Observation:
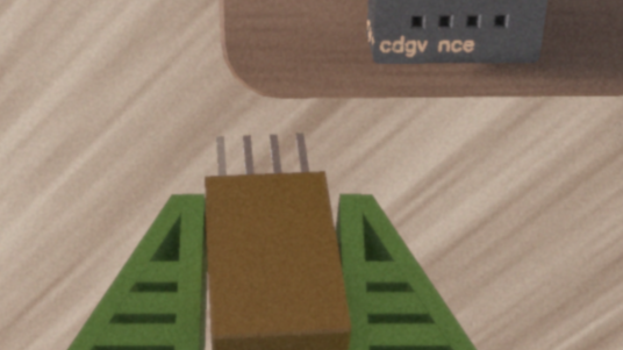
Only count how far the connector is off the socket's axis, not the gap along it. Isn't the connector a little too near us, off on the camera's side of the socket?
No
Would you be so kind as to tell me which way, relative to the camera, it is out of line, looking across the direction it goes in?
Away from the camera
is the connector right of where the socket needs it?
no
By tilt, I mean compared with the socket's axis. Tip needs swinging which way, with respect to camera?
Away from the camera.
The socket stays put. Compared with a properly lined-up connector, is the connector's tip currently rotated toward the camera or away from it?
The tip is rotated 17° toward the camera.
